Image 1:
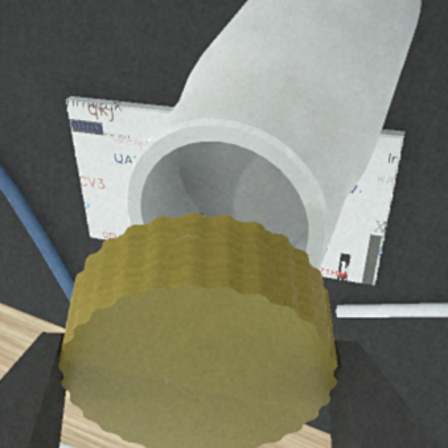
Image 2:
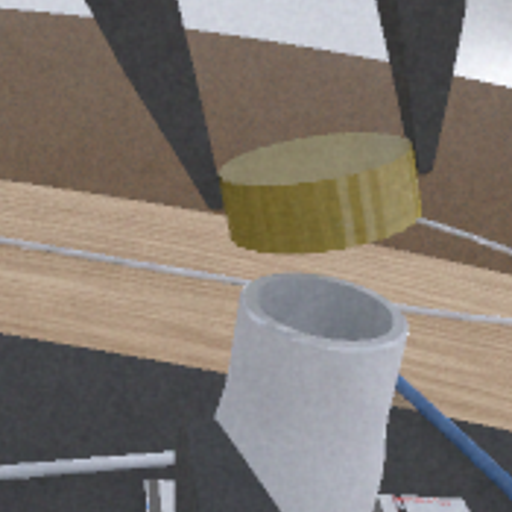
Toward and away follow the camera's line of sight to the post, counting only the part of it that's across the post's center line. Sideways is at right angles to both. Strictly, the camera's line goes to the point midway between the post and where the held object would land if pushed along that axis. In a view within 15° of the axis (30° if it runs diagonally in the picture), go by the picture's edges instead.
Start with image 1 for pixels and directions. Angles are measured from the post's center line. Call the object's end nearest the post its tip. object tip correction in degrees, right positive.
18
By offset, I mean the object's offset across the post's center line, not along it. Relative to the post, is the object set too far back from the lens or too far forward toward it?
Too far back from the lens, 4.9 mm.
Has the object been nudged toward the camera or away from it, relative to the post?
Away from it
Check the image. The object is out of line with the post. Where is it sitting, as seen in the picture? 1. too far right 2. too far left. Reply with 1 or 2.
1
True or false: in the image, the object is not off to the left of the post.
True
